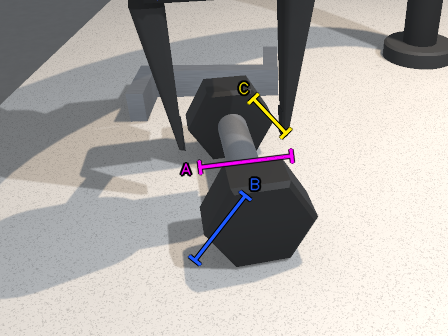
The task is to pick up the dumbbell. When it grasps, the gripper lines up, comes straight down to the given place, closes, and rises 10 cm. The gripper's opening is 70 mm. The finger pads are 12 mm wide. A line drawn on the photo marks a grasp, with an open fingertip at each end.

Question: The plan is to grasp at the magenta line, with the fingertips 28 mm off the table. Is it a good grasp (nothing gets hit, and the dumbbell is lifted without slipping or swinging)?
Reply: Yes.
